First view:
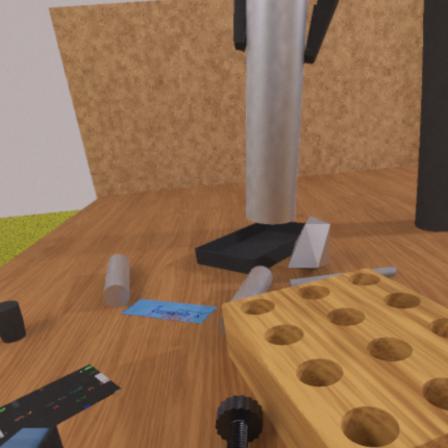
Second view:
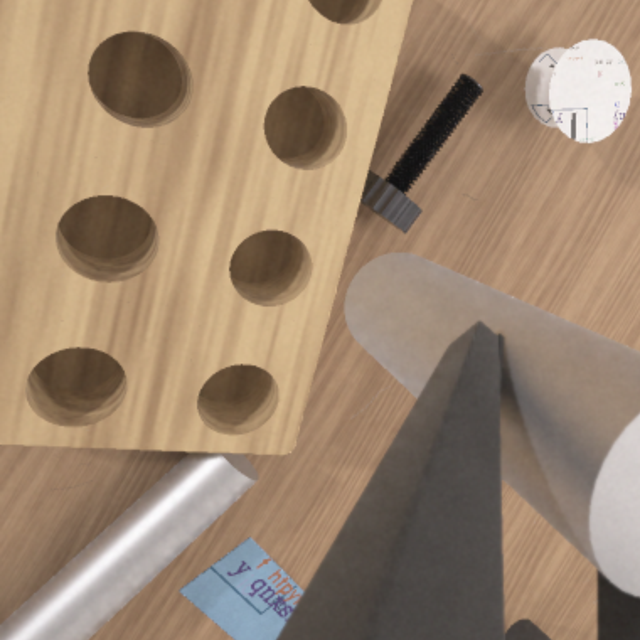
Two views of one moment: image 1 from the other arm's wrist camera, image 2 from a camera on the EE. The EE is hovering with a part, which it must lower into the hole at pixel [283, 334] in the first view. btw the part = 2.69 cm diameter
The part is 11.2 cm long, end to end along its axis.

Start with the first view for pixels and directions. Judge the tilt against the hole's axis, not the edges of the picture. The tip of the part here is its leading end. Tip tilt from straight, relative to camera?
3.3° away from the camera.
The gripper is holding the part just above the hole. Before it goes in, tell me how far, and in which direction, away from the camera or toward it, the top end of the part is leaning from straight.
3.3 degrees, toward the camera
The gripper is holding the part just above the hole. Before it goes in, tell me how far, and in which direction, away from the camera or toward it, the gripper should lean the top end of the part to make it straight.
3.3 degrees, away from the camera
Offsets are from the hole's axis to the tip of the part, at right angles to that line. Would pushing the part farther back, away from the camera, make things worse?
No
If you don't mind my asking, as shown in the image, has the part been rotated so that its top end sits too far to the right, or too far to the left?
Its top end sits 6.2° too far to the right.
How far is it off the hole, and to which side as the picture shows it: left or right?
2.5 mm to the left
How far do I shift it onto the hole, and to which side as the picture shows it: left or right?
2.5 mm to the right
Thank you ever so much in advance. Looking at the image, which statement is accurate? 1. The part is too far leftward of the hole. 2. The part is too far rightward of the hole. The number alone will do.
1
